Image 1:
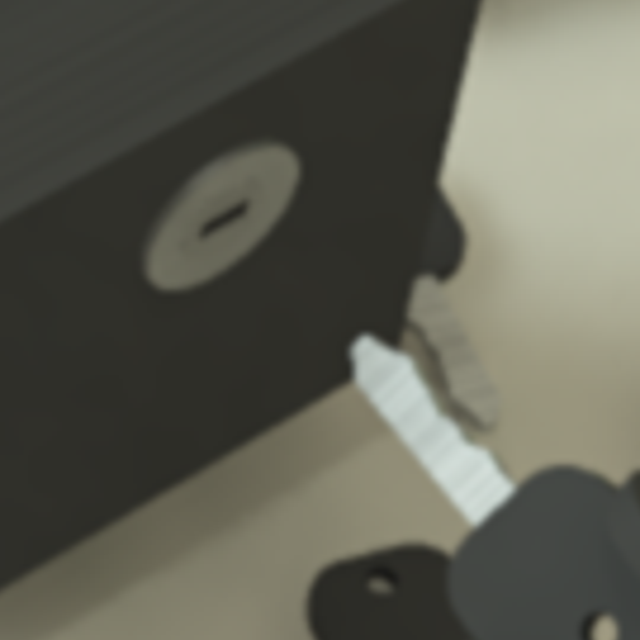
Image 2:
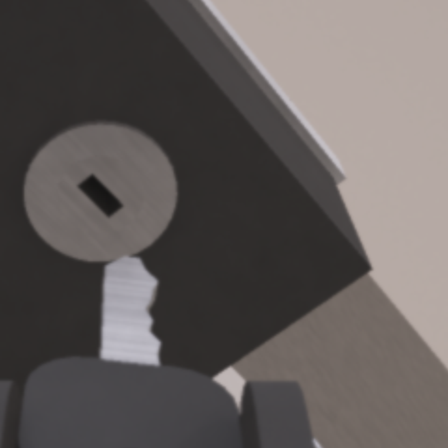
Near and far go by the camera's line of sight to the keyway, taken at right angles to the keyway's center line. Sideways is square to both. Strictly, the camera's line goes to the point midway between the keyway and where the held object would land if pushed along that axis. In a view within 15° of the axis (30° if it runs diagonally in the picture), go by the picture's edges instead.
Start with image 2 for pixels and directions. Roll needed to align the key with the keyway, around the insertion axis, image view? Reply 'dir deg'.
cw 42
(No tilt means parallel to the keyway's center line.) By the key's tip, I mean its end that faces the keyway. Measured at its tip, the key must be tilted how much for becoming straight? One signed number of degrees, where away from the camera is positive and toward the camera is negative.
-3°
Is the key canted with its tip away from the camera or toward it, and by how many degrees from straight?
Tip away from the camera, 3°
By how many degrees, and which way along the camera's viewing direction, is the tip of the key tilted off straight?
3° away from the camera
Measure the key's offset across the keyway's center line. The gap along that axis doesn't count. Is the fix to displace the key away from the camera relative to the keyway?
Yes
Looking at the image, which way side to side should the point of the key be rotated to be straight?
Left
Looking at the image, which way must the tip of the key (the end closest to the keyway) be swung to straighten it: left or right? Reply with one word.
left
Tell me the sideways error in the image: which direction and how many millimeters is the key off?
Right, 3.2 mm
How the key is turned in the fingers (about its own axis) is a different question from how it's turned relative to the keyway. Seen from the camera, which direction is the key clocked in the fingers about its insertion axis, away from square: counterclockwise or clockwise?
clockwise
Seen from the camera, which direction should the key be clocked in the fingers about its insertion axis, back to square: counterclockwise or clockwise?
counterclockwise
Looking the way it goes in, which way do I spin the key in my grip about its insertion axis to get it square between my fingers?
Counterclockwise
